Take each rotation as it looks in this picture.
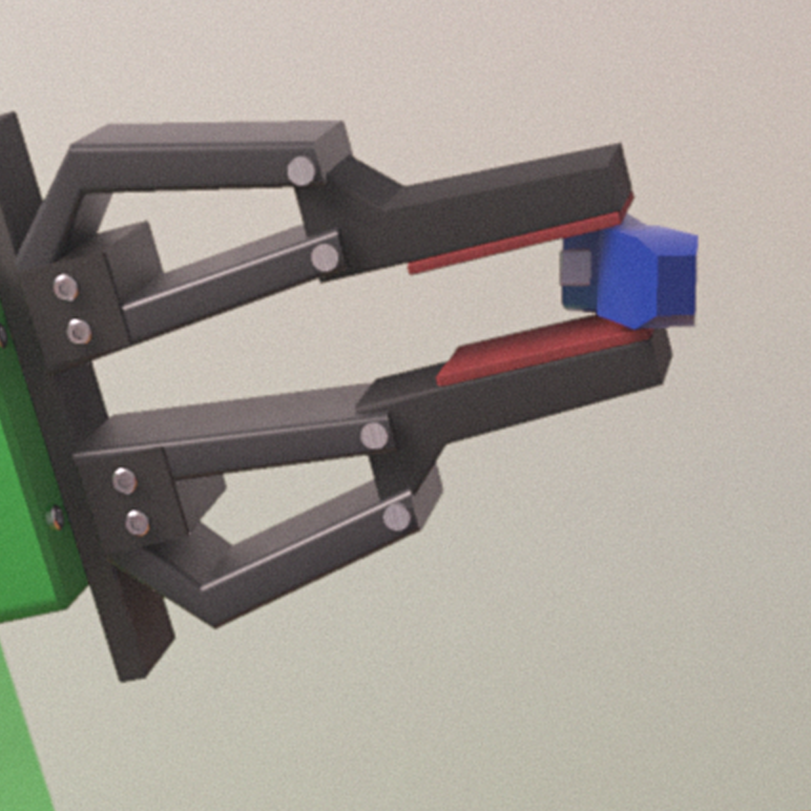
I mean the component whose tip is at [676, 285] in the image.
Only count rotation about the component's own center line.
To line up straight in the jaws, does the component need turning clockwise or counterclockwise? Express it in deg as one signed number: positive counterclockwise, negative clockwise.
15.5
